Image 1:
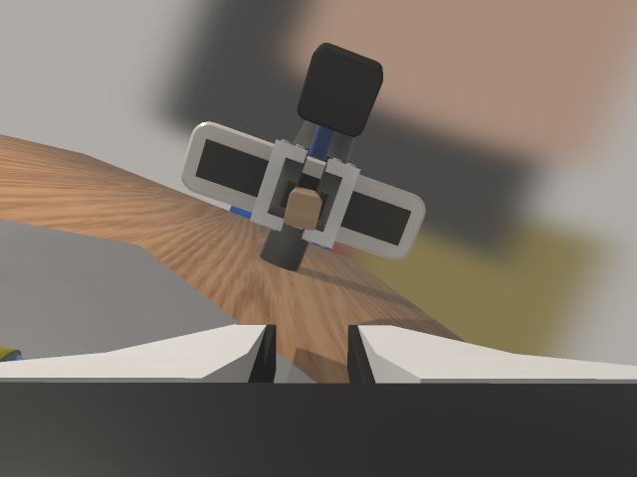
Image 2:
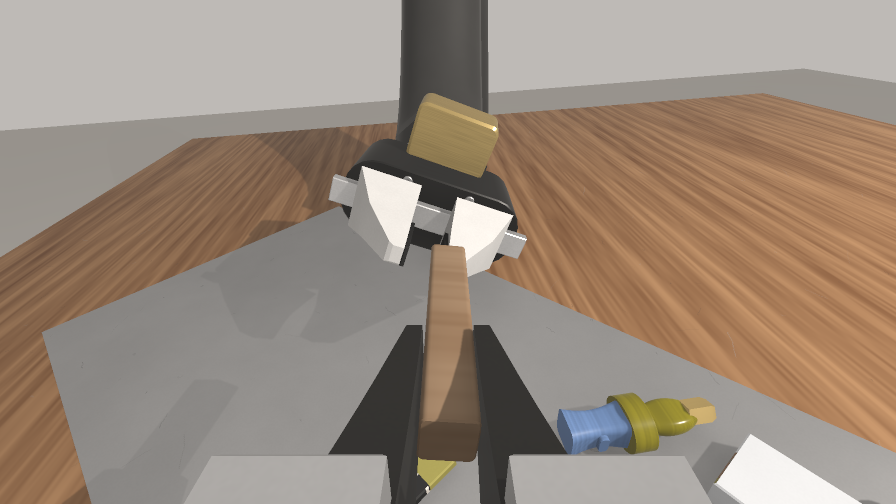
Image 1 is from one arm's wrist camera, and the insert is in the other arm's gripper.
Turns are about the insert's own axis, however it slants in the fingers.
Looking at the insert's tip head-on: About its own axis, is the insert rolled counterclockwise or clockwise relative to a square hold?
Counterclockwise
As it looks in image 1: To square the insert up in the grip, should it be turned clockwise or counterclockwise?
Clockwise
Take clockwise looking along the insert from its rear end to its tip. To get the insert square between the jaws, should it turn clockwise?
No
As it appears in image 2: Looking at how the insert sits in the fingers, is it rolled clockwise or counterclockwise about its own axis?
Clockwise
